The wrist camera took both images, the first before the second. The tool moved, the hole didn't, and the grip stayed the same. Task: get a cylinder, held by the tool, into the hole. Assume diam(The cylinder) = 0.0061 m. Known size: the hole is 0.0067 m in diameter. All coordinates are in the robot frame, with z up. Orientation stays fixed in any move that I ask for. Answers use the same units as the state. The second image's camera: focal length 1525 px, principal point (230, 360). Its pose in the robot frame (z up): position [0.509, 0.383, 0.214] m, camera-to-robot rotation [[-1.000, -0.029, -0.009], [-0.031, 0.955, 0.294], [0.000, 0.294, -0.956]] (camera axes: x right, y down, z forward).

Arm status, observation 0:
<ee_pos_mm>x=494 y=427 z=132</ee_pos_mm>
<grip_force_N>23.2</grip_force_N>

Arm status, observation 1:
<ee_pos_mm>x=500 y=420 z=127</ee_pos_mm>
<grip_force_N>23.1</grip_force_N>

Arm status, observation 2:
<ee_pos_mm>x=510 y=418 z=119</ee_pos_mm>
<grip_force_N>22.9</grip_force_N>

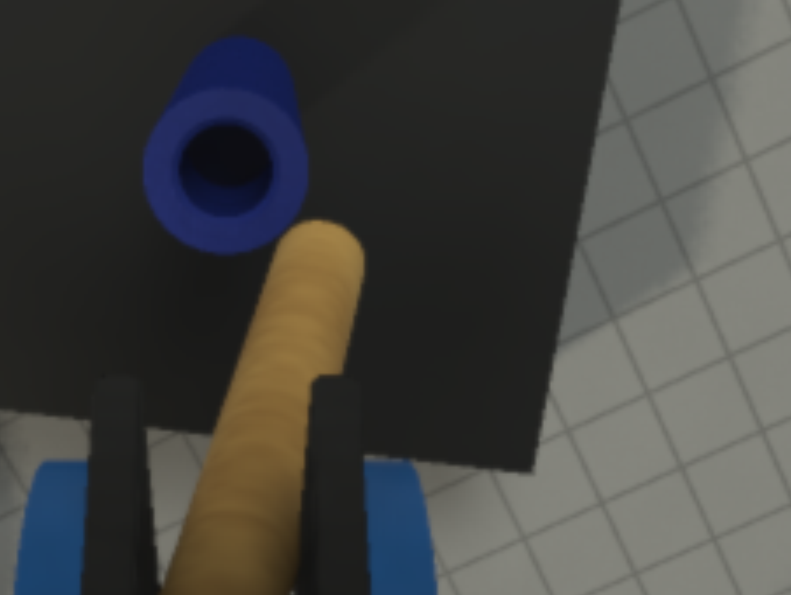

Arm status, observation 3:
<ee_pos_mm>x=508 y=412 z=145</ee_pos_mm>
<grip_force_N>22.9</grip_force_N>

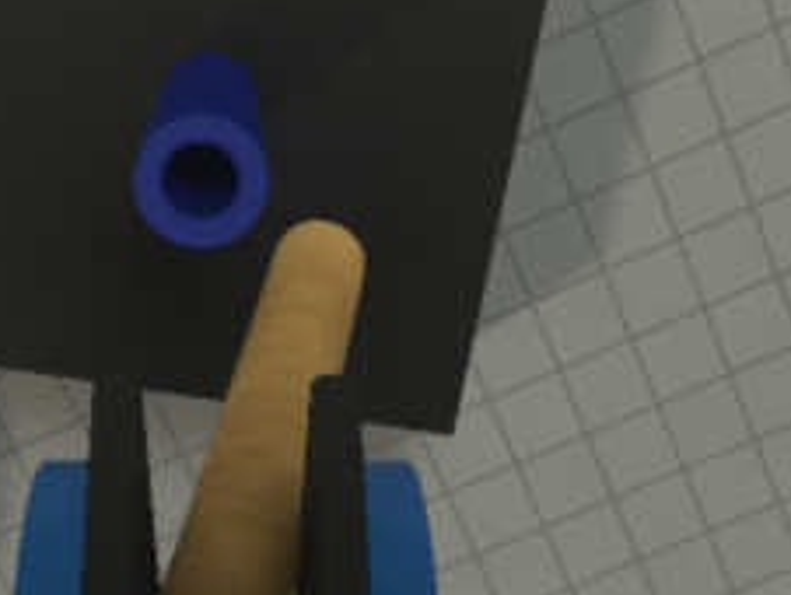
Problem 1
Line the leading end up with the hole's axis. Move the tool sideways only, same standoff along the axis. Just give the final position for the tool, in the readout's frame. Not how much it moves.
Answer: x=517 y=412 z=145
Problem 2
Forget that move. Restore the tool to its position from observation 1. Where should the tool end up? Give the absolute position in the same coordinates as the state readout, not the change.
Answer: x=500 y=420 z=127
